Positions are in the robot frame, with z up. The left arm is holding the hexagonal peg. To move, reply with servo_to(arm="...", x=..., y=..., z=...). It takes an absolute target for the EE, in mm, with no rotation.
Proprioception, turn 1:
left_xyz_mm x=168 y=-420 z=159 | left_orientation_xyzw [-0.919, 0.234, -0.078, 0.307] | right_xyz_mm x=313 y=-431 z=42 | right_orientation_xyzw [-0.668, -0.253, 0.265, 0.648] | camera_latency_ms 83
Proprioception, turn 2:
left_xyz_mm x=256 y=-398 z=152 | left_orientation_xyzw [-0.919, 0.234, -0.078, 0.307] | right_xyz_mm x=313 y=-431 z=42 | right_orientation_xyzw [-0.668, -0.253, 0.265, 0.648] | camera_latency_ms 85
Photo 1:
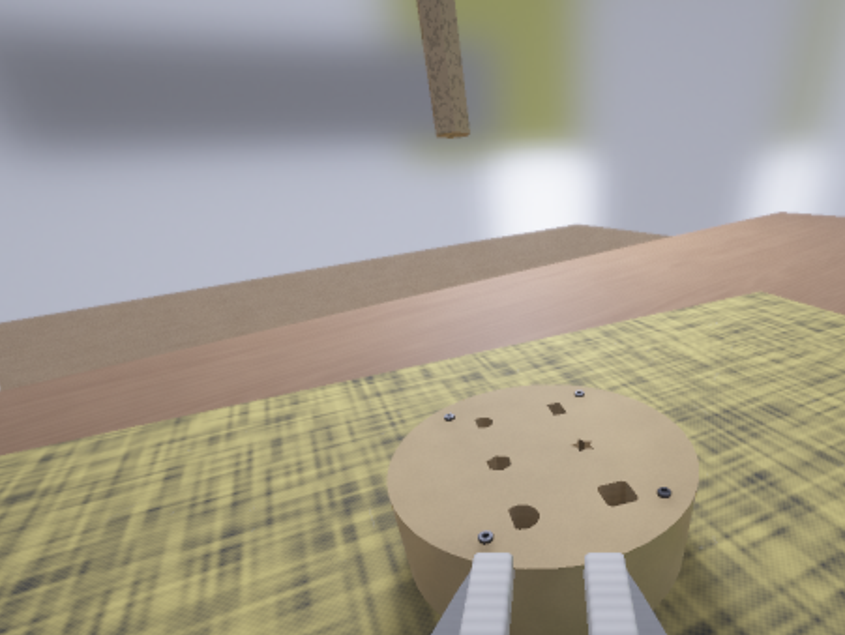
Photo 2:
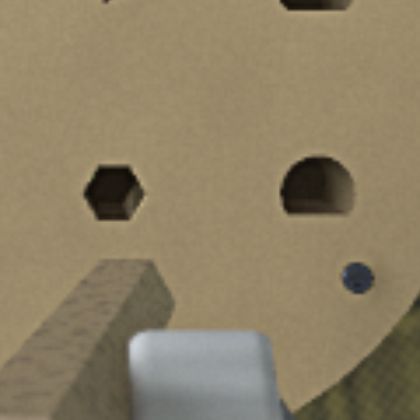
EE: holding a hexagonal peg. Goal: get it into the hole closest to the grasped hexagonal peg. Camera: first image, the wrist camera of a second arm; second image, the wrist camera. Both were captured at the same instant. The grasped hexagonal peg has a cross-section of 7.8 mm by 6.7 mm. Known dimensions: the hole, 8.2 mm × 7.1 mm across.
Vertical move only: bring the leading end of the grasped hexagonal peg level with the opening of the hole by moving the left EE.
servo_to(arm="left", x=256, y=-398, z=67)
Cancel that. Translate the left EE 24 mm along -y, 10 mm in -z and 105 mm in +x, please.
servo_to(arm="left", x=361, y=-422, z=142)
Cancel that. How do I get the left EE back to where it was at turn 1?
servo_to(arm="left", x=168, y=-420, z=159)
